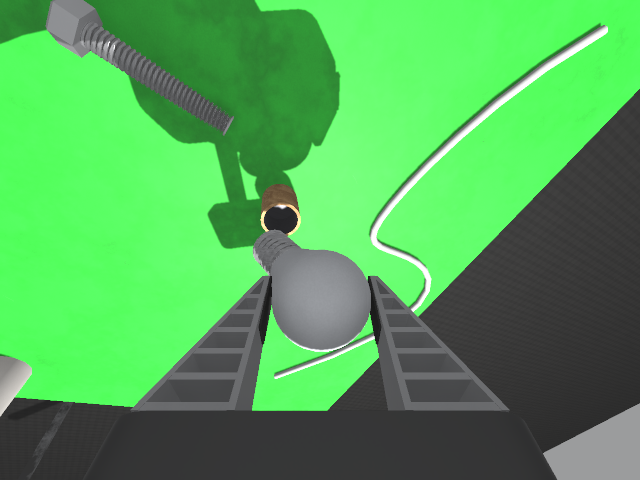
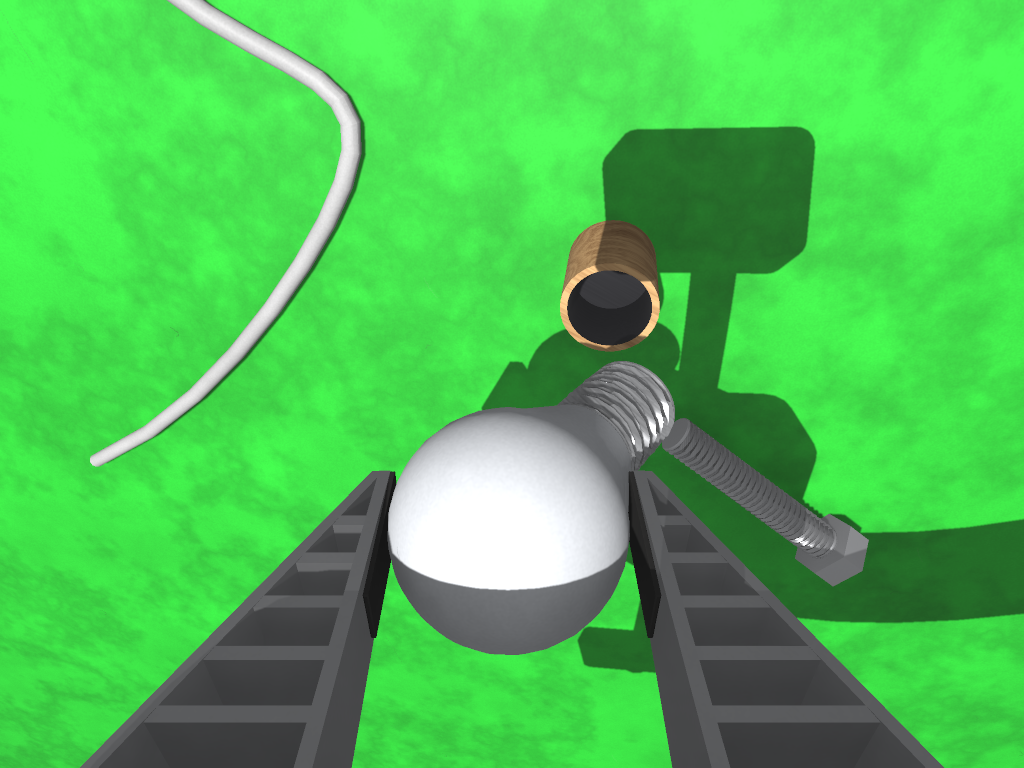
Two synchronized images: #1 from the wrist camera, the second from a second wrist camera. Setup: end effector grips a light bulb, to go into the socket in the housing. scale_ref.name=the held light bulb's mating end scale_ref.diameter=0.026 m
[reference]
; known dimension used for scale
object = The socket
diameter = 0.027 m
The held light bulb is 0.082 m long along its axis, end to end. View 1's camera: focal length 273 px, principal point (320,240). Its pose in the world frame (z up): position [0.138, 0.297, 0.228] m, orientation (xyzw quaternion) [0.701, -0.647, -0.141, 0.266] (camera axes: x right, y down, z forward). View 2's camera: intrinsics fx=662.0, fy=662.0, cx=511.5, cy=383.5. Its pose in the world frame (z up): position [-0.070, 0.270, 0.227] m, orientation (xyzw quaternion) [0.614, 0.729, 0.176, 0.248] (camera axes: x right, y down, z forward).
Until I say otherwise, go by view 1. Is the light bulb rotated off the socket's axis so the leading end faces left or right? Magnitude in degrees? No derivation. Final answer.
28° left

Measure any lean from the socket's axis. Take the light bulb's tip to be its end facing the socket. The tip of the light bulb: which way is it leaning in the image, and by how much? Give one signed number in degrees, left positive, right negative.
28°

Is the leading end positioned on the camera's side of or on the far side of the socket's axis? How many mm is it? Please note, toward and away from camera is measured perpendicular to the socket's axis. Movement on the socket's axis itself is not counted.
4.6 mm to the camera's side

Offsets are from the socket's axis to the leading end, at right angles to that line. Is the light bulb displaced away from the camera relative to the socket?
No
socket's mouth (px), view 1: (280,220)
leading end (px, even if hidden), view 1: (269,246)
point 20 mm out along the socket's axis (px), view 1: (281,233)
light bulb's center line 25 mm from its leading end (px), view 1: (289,266)
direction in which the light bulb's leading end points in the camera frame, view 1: [-0.59, -0.46, 0.66]
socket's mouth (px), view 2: (609,309)
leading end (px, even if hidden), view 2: (633,401)
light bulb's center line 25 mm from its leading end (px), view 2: (585,449)
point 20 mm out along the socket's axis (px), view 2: (607,341)
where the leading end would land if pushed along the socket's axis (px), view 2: (632,325)
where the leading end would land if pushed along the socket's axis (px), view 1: (270,215)
